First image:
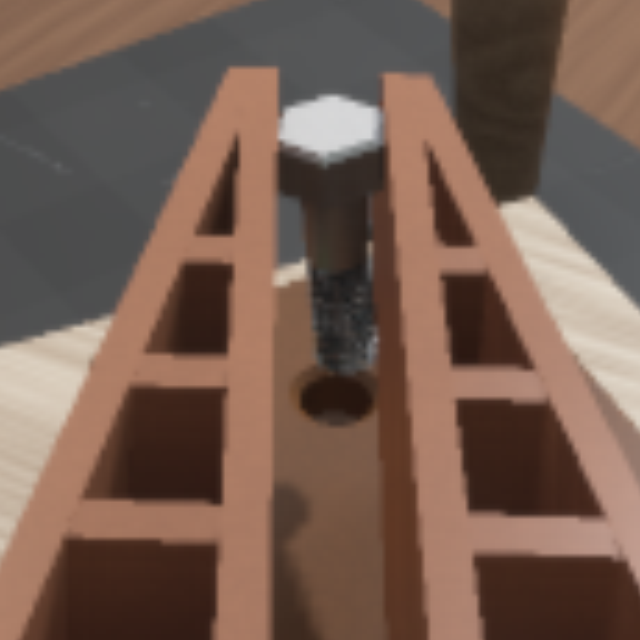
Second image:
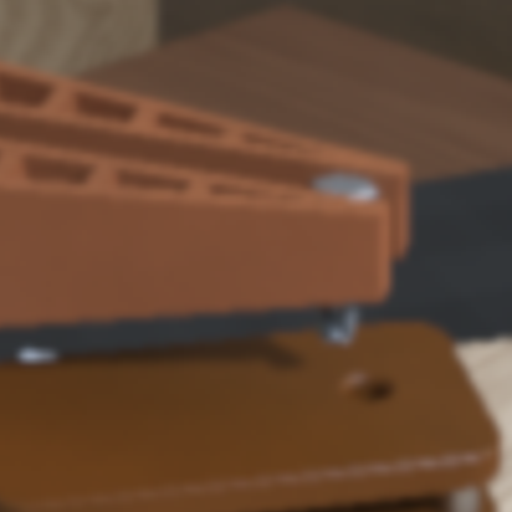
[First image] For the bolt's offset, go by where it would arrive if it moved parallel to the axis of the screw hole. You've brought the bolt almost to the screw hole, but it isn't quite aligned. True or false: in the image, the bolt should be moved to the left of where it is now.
True
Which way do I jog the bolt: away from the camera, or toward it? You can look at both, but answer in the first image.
away
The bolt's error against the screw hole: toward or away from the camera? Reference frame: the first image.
Toward
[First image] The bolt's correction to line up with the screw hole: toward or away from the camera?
Away
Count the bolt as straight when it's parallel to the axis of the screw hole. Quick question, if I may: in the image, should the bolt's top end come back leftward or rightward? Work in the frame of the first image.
It should come back 5° rightward.
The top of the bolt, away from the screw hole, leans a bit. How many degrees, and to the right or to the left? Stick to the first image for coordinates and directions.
5° to the left
